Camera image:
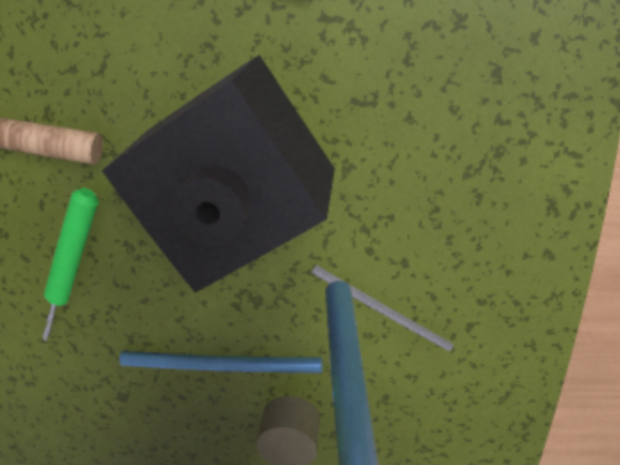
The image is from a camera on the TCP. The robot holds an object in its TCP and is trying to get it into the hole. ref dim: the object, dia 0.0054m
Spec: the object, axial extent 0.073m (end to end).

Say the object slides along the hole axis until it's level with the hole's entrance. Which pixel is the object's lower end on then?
(341, 253)
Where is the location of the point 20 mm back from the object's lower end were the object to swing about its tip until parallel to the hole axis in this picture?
(332, 350)
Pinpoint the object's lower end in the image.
(338, 292)
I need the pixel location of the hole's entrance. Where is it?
(207, 213)
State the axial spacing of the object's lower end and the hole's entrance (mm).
16.9
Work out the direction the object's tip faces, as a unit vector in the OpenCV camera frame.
[-0.10, -0.31, 0.94]
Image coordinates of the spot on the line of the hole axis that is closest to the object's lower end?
(187, 247)
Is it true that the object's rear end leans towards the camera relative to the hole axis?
Yes
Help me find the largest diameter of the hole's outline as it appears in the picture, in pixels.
25
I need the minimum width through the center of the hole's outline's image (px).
22
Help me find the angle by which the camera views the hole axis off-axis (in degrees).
28
